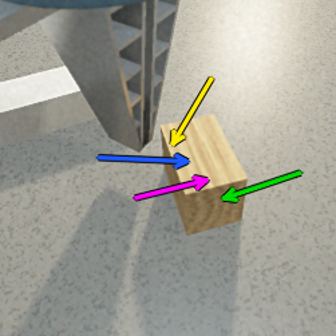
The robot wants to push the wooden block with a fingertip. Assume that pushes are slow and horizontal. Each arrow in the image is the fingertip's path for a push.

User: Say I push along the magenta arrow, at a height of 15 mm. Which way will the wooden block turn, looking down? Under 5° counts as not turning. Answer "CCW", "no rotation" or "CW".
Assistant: CCW
